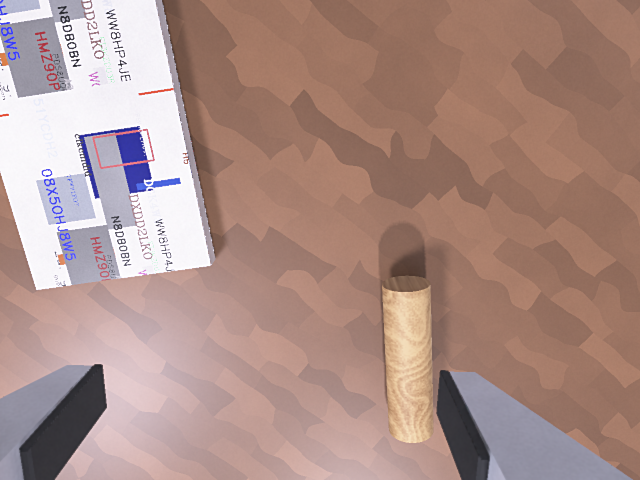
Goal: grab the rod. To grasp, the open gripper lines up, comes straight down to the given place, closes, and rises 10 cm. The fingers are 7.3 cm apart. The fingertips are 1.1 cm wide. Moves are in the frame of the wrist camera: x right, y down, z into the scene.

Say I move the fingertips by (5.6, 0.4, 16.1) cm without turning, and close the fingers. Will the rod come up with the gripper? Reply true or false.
true

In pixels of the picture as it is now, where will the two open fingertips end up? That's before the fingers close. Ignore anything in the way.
(336, 306) and (471, 309)

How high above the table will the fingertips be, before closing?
0.5 cm

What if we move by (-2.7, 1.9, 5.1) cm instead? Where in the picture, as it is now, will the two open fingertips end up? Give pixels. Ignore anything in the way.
(90, 399) and (317, 403)

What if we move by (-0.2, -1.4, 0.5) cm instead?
(106, 320) and (424, 325)

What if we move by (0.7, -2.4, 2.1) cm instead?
(166, 270) and (444, 275)

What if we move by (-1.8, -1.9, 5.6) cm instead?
(125, 279) and (344, 283)

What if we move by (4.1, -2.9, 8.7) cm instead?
(305, 246) and (490, 249)

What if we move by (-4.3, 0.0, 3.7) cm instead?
(13, 348) and (260, 353)

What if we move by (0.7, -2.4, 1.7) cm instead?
(161, 269) and (449, 274)

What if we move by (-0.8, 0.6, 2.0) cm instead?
(108, 384) and (389, 389)
